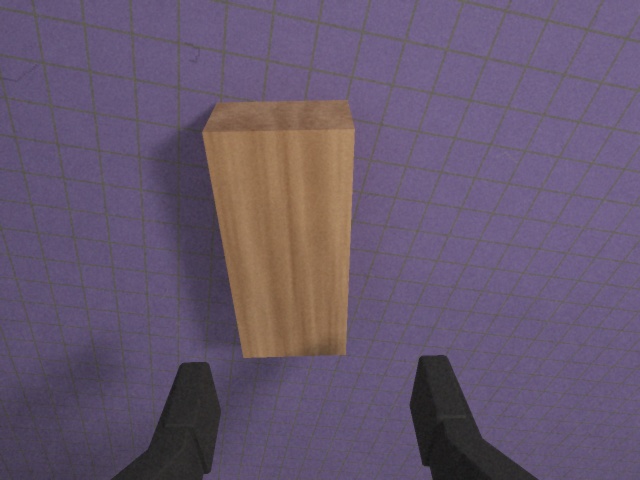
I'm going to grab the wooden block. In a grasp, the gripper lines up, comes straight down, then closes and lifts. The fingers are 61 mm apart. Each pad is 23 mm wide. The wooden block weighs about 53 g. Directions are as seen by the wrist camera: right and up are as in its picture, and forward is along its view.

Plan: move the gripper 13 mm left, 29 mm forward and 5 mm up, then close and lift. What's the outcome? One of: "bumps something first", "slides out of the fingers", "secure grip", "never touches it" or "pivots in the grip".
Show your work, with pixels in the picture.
Open fingertips: (201, 348) and (363, 343)
Their height above the table: 26 mm
Way in: clear.
Between the pads: nothing. They close 3 mm short of it.
Answer: never touches it

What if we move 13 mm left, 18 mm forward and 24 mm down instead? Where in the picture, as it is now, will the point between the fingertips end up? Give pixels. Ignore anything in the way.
(277, 435)

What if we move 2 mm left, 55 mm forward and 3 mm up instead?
(312, 334)

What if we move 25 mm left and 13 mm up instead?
(234, 341)

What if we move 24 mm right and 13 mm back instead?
(401, 400)

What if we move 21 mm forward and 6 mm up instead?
(315, 347)
